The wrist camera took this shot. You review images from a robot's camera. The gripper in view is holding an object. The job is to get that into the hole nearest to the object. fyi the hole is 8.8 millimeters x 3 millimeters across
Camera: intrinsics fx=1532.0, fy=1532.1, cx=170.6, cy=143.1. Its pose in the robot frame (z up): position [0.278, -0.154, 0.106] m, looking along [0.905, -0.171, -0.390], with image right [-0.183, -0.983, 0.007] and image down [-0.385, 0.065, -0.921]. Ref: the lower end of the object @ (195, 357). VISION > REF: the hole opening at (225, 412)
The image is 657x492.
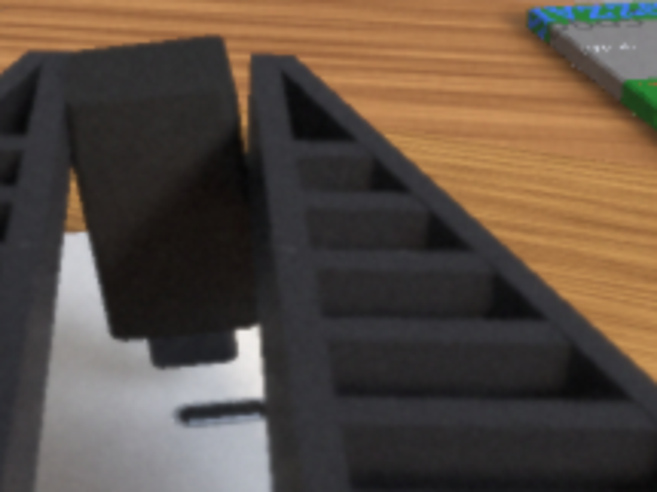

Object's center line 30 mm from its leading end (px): (152, 109)
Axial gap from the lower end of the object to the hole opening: 4.2 mm
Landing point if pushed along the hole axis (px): (194, 396)
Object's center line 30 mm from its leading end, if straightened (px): (199, 54)
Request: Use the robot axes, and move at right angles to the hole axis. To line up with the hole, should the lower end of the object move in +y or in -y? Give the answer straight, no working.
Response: -y
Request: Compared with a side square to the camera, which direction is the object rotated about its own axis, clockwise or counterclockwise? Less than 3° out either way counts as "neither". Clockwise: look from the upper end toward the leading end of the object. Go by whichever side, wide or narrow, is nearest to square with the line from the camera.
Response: Clockwise
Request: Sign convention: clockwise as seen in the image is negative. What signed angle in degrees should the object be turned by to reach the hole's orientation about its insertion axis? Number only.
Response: 11
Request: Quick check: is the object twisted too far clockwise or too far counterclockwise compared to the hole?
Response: clockwise
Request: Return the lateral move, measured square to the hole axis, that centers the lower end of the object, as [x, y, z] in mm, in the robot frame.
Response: [-3.2, -2.3, 0.0]
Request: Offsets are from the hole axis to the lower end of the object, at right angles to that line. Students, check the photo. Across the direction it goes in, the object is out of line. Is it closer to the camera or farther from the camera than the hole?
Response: Farther
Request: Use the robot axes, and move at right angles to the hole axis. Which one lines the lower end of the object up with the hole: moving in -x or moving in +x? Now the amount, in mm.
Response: -x, 3.2 mm
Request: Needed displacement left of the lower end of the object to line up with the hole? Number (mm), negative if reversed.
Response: -2.9
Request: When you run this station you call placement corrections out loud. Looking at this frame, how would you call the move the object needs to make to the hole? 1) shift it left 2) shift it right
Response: 2
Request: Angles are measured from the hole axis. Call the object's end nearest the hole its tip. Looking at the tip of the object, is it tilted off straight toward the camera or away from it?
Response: Away
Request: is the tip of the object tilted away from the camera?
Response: yes
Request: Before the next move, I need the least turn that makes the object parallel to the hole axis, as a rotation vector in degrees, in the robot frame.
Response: [11, 16, 0]
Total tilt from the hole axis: 19°
